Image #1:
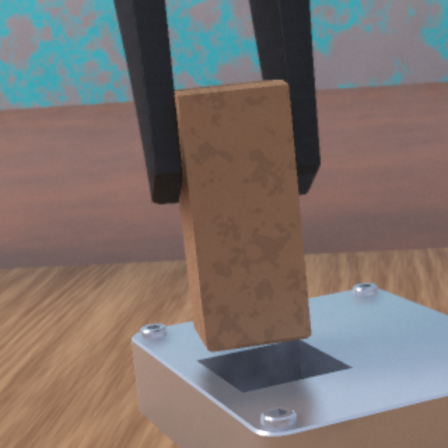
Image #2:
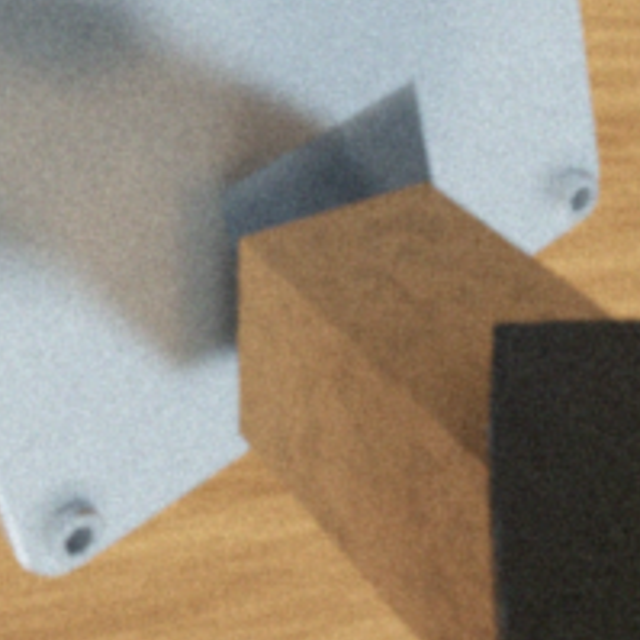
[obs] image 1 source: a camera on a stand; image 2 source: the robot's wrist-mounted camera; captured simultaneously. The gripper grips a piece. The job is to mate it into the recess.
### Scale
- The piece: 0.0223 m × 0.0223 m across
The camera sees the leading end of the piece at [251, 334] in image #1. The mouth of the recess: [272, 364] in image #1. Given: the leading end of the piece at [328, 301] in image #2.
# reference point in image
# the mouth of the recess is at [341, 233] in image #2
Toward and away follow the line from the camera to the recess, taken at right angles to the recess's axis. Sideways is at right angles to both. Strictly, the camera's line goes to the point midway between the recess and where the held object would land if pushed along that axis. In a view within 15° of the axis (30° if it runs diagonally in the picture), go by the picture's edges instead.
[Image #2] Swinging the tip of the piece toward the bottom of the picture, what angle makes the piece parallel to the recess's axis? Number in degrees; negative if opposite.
3

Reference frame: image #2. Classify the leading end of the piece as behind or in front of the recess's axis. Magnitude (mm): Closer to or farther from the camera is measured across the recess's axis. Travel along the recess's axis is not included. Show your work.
Image #2: tip at [328, 301], recess at [341, 233]
Image #1: tip at [251, 334], recess at [272, 364]
Let g be the gap along the axis, d the offset away from image #2's camera, and s the offset downward in image #2
s ≈ 6.3 mm
In image #2 it looks 2.8 mm out along the axis: 0.74 g + 0.67 d - 0.02 s = 2.8
In image #1 it looks 6.7 mm out along the axis: 0.95 g - 0.26 d + 0.18 s = 6.7
Solving: g = 5.4 mm, d = -1.6 mm
=> in front, 1.6 mm

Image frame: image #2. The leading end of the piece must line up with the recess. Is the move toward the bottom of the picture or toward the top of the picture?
up

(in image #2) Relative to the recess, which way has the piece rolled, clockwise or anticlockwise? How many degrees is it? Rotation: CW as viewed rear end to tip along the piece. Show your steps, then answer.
Across its tip, its midline runs from [242, 330] to [410, 274]
Matched to the recess, that would run from [244, 351] to [409, 253]
So it's rolled about 14° clockwise
=> clockwise, 14°

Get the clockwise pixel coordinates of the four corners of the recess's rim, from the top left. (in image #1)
[196, 360], [298, 338], [353, 367], [242, 392]

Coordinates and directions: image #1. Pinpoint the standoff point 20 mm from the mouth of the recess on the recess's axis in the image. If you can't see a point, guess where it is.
[265, 274]

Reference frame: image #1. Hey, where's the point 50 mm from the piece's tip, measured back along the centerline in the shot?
[226, 103]

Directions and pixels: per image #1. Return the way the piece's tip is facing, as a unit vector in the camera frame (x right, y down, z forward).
[0.10, 0.97, 0.24]

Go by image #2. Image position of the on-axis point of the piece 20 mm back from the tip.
[451, 413]

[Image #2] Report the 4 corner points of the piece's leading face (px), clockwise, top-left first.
[243, 239], [415, 187], [406, 357], [240, 417]

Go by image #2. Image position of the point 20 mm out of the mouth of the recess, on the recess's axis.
[469, 326]

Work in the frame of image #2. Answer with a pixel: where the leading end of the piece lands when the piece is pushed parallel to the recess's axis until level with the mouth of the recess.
[297, 276]

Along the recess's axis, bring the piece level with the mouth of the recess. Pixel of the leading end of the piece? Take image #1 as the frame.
[252, 358]

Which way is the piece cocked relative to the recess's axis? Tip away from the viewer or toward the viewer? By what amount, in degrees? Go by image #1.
toward, 3°

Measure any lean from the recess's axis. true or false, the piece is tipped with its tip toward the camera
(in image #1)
true

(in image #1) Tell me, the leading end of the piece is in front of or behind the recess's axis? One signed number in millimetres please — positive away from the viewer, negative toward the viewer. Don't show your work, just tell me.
5.0

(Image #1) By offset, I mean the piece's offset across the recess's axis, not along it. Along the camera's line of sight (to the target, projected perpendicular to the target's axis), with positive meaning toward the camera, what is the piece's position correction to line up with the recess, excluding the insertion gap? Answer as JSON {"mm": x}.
{"mm": 5.0}
